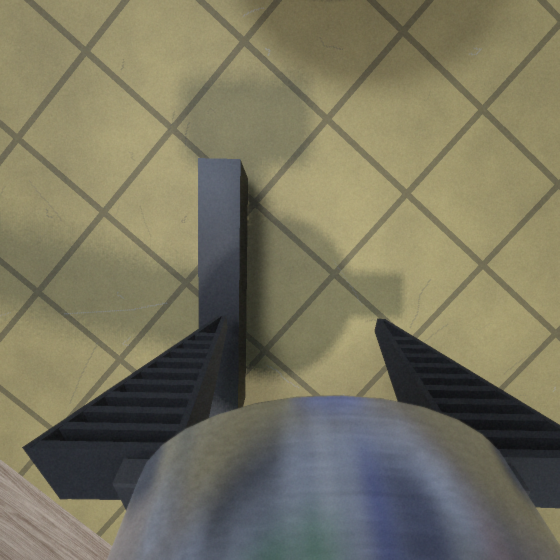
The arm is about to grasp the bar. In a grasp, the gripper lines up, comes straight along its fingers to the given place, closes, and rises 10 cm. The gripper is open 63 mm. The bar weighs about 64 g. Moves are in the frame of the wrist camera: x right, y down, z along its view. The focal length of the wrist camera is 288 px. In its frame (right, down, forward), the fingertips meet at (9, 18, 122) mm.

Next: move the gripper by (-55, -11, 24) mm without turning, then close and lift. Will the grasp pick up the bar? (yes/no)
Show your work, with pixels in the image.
Open fingertips: (126, 293) and (251, 296)
Their height above the table: 16 mm
Way in: clear.
The fingers overlap it by 18 mm from their tips.
Width at the pads: 18 mm
Once gripped, the pads press on it head-on.
Weight: about 64 g
Center of mass: (225, 294)
The pads can hold that.
Answer: yes

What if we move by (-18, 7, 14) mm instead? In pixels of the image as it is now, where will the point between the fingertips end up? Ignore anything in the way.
(260, 333)

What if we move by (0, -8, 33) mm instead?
(296, 298)
